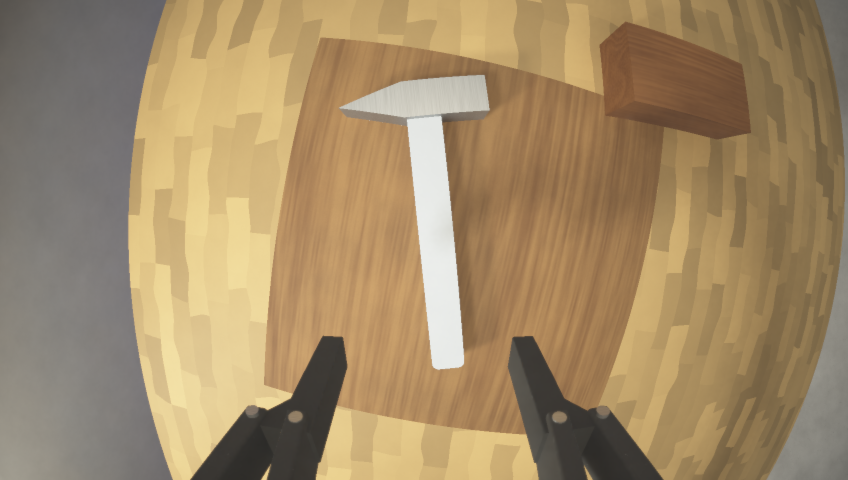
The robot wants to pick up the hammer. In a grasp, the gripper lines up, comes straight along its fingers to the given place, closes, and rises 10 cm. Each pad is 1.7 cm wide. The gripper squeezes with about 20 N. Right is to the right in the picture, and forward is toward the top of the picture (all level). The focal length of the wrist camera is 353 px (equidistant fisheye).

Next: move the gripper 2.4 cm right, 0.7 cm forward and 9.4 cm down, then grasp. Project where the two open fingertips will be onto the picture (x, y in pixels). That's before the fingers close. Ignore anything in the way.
[411, 288] and [513, 287]

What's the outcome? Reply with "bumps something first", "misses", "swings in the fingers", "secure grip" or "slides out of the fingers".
swings in the fingers
